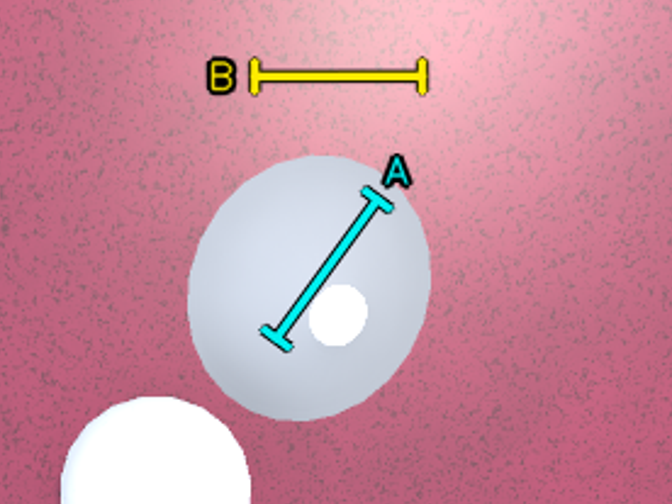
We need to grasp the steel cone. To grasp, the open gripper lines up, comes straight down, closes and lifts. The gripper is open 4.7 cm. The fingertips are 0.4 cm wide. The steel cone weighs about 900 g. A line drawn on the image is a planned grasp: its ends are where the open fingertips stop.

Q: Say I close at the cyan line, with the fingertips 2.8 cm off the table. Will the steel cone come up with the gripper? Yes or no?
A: No
